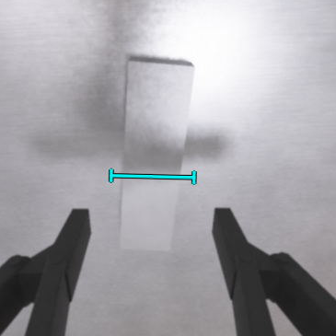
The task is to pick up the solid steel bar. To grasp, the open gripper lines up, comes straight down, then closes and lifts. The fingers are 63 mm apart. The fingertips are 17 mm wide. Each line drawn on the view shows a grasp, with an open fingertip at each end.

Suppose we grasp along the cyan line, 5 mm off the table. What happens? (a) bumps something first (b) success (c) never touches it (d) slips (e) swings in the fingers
b
